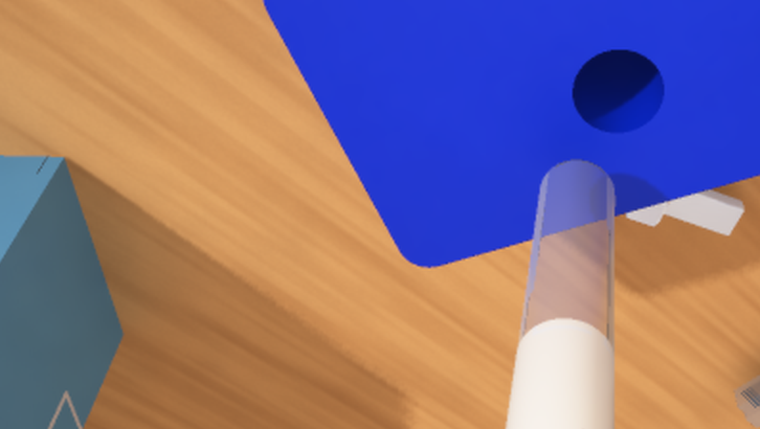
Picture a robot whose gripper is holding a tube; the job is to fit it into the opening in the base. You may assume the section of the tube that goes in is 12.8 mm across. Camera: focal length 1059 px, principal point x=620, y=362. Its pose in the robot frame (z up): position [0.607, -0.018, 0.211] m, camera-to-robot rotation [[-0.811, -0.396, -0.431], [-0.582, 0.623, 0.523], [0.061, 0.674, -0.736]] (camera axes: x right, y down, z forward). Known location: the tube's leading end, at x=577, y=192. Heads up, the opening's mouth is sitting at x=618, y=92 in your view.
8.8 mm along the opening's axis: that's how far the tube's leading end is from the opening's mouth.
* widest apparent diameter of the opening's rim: 92 px
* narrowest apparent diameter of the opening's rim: 83 px
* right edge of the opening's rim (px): x=664, y=88
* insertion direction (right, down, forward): [-0.06, -0.67, 0.74]
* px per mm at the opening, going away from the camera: 5.4
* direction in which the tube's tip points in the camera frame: [0.00, -0.57, 0.82]
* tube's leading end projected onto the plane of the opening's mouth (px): x=576, y=164
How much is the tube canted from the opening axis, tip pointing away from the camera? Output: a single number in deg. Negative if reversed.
8.2
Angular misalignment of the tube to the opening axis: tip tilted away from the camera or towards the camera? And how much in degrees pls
away, 8.2°
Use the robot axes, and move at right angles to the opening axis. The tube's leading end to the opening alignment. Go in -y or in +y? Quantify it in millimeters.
-y, 16 mm
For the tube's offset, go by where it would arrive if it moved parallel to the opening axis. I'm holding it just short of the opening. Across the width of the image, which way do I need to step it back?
To the right.
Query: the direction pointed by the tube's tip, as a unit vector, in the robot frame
[-0.13, 0.08, -0.99]
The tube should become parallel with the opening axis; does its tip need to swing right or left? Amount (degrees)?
left, 2.9°
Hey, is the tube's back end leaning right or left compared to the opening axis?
left
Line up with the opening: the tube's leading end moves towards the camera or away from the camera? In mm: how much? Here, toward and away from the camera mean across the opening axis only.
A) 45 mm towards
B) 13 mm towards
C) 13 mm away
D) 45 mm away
B
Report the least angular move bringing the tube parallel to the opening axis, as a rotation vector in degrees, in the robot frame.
[-5, -7, 0]
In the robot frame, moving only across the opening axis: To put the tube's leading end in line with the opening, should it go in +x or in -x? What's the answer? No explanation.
+x
